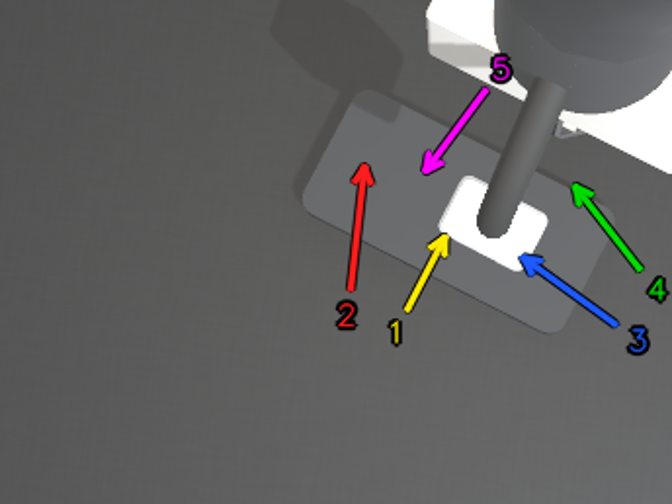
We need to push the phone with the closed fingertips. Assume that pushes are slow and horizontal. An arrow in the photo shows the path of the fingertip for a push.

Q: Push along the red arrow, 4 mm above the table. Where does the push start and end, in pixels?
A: From (350, 288) to (364, 166)

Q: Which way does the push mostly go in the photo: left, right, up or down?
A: up

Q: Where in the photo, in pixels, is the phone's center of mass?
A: (458, 211)

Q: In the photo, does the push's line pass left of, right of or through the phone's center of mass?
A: Left of it

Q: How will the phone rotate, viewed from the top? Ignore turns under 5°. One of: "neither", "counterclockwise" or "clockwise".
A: clockwise
